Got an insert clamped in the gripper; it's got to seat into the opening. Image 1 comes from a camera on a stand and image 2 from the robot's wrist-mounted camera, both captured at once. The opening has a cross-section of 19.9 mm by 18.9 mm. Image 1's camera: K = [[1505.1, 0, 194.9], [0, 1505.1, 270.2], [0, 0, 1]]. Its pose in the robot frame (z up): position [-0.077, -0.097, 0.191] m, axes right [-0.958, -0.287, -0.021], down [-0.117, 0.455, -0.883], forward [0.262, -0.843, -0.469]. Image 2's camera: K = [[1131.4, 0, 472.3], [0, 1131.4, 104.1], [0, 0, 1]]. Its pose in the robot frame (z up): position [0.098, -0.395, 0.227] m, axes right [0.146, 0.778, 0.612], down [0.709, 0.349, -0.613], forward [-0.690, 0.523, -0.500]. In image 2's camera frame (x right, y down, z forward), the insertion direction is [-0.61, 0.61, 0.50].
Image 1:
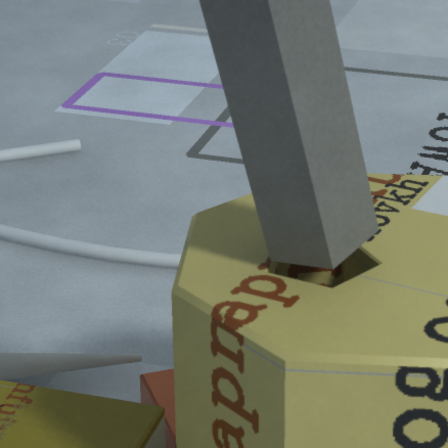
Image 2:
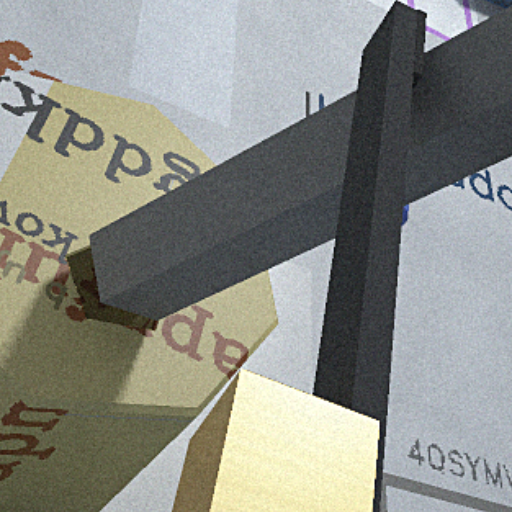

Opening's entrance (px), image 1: [320, 258]
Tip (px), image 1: [321, 235]
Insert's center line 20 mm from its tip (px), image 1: [298, 141]
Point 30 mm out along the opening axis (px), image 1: [323, 98]
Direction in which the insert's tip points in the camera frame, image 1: [0.24, 0.76, 0.60]
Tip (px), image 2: [133, 268]
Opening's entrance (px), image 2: [120, 282]
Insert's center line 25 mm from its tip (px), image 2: [230, 219]
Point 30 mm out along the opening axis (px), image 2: [203, 185]
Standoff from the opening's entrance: 4.7 mm
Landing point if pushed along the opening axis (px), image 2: [121, 282]
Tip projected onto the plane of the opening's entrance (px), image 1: [320, 258]
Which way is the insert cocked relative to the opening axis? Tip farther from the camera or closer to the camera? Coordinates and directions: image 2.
Farther
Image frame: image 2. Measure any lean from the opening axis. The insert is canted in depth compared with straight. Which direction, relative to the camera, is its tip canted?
Away from the camera
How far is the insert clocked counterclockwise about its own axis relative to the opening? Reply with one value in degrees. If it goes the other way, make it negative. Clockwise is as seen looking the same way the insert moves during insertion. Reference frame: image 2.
0
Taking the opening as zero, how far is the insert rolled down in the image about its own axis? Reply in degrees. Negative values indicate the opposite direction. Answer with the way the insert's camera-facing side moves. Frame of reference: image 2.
0
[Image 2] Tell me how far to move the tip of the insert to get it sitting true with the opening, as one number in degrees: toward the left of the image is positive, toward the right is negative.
-16°
